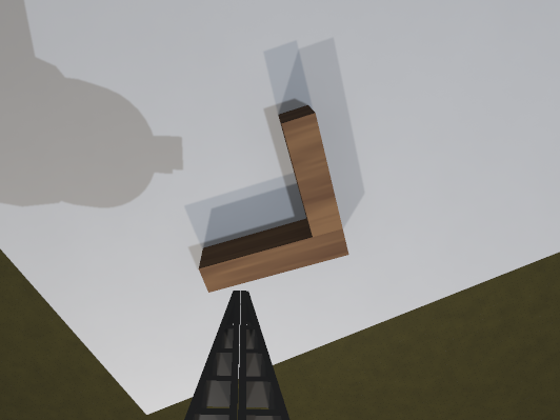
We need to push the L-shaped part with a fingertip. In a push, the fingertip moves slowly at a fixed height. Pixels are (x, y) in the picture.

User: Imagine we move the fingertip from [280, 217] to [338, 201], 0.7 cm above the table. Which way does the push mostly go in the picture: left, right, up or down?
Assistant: right

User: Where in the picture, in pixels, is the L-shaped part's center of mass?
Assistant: [287, 218]

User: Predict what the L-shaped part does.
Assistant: It slides along with almost no turn.
